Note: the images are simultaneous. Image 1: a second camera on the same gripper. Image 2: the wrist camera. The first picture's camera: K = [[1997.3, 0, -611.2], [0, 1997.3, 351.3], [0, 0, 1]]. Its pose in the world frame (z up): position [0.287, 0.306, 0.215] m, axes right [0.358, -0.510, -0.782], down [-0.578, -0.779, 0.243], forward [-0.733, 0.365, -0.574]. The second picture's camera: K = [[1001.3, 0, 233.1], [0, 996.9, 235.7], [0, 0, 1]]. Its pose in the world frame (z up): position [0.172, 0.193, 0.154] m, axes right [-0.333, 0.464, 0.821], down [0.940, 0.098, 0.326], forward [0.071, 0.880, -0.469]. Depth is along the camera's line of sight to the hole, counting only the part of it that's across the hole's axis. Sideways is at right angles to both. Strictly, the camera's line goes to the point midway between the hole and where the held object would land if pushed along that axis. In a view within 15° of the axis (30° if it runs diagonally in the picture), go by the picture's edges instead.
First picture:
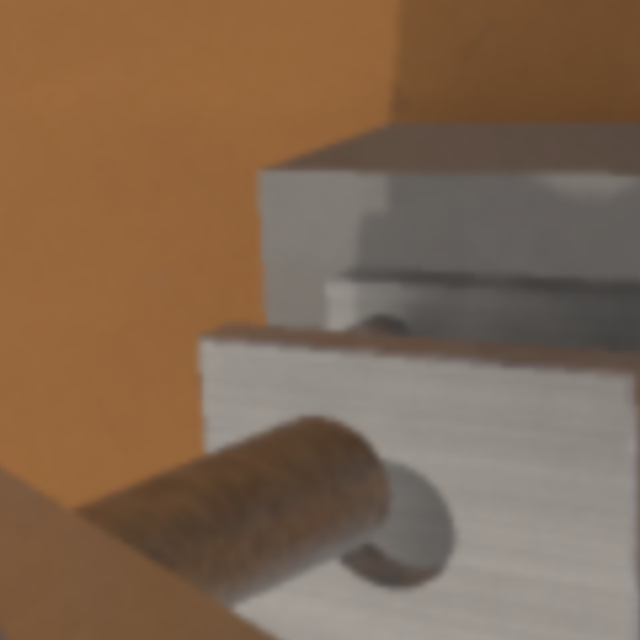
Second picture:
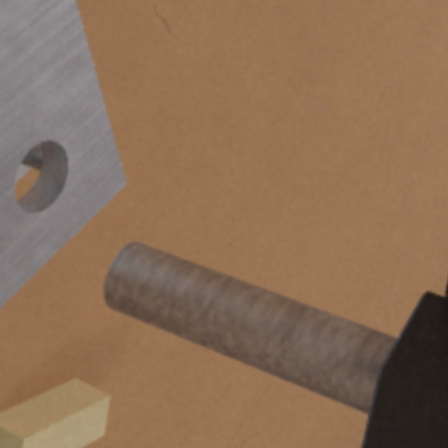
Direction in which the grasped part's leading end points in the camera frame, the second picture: [-0.86, -0.30, 0.42]
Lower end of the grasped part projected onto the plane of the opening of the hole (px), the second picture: [40, 237]
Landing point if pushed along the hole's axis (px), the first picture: [432, 423]
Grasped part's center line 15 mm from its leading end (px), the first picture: [206, 535]
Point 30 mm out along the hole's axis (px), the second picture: [200, 241]
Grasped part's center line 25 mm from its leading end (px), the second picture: [272, 332]
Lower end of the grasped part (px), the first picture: [323, 483]
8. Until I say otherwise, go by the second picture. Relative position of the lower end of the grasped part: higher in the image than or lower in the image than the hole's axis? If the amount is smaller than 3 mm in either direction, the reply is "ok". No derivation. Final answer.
Lower
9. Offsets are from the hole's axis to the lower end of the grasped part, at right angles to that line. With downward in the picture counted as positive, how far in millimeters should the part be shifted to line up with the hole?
-8.8 mm
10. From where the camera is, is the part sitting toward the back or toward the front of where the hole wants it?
back
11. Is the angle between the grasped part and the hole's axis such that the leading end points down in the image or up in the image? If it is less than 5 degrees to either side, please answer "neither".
neither
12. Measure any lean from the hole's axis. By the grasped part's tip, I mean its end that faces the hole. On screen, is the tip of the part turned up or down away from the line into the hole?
down
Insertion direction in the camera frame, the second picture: [-0.82, -0.33, 0.47]
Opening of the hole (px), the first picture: [385, 523]
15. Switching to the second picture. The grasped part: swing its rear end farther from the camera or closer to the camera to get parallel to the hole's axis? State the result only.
Closer
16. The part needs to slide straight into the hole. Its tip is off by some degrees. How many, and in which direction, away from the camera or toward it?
2.9 degrees, toward the camera.
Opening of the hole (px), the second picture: [42, 177]
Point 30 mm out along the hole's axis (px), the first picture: [190, 638]
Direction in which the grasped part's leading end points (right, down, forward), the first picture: [0.82, -0.22, 0.53]
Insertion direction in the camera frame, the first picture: [0.78, -0.24, 0.57]
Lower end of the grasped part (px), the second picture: [126, 275]
